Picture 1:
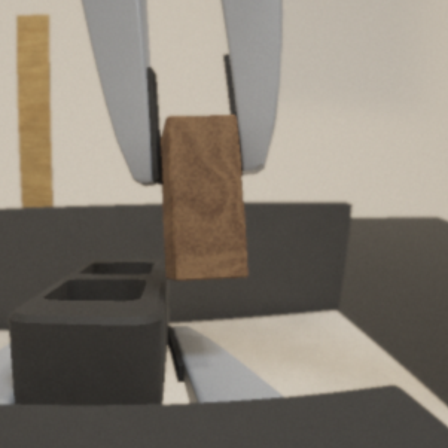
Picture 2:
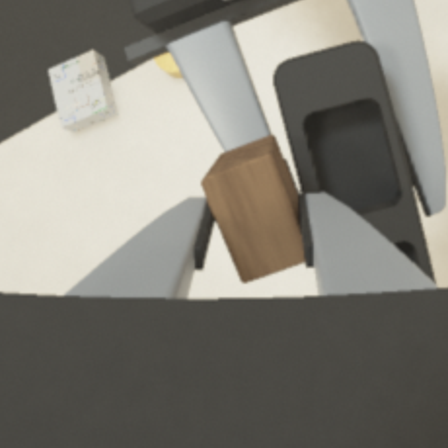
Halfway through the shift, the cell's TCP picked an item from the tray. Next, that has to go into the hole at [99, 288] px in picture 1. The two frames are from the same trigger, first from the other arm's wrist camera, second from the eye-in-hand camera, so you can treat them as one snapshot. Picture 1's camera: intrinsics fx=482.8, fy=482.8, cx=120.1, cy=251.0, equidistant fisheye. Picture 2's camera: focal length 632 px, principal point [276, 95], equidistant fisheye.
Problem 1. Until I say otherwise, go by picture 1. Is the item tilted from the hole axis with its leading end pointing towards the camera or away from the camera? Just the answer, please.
towards
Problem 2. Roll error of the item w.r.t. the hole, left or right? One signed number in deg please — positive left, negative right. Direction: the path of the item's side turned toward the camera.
-6
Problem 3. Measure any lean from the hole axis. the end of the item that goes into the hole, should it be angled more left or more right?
left
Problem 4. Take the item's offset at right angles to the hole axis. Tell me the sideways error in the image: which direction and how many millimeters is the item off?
Right, 29 mm
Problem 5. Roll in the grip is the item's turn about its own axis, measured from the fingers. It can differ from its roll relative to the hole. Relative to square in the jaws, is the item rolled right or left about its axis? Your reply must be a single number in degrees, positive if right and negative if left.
19
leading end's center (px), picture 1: [203, 278]
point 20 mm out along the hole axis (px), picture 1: [98, 217]
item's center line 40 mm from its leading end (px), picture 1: [195, 137]
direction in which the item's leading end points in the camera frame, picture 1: [0.04, 1.00, -0.04]
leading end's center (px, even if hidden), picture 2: [262, 186]
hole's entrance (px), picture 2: [352, 159]
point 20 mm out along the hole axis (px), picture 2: [354, 163]
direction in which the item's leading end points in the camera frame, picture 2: [0.02, -0.06, 1.00]
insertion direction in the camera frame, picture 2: [0.09, 0.05, 0.99]
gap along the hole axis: 3 mm
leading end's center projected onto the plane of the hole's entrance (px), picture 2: [263, 185]
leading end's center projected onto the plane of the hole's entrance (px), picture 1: [203, 288]
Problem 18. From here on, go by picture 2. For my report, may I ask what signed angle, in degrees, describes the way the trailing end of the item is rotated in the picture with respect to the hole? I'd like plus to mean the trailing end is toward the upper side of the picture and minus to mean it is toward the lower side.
-6°
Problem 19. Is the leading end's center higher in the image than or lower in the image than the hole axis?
lower
